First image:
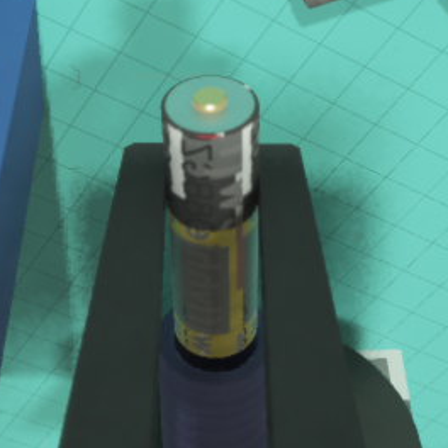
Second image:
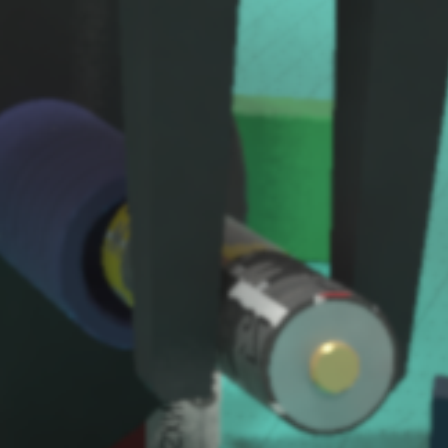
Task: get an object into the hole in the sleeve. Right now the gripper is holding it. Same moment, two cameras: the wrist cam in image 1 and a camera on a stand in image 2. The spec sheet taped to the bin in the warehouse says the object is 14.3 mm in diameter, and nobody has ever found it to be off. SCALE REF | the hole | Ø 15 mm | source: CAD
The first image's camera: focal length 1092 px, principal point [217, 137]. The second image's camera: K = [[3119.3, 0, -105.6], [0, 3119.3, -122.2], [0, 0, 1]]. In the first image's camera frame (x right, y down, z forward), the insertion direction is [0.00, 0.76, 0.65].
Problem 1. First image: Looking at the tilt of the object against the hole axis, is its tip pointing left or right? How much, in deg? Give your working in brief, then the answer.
Tip at [215, 325]
50 mm back along its center line: [209, 103]
If it were straight, that would be at [215, 101]
The difference has a component of 5.4 px left
At about 6.92 px/mm, that's 5.4 / 6.92 = 0.8 mm
Its tail end leans asin(0.8 / 50) = 1° that way, so its tip points right
=> Right, 1 deg

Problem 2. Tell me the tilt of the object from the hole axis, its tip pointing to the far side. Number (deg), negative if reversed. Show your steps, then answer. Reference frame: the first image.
If it were straight, the object would be seen about 40° from end-on
It's seen about 39° from end-on
Its tail end leans 40 - 39 = 1° to the near side, so its tip points to the far side
=> 1

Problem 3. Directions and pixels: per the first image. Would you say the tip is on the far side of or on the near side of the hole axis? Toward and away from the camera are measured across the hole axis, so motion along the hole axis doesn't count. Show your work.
The first image: tip at [215, 325], hole at [215, 336]
The second image: tip at [162, 250], hole at [146, 260]
Let g be the gap along the axis, d the offset away from the first image's camera, and s the offset to the right in the first image
s ≈ 0.0 mm
In the first image it looks 1.8 mm out along the axis: 0.63 g + 0.77 d = 1.8
In the second image it looks -2.0 mm across the axis (down is positive): 0.8 d + 0.6 s = -2.0
Solving: g = 5.9 mm, d = -2.5 mm
=> Near side

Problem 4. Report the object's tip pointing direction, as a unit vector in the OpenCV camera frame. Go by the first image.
[0.02, 0.75, 0.66]

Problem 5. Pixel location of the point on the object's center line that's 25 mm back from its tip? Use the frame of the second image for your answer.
[241, 303]

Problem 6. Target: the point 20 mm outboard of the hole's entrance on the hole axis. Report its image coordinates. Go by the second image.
[203, 303]

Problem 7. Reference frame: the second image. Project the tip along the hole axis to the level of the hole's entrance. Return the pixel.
[146, 238]

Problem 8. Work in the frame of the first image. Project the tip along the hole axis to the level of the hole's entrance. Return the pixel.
[215, 347]

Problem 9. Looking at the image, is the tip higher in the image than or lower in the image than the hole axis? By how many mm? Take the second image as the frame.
Higher, 2.5 mm
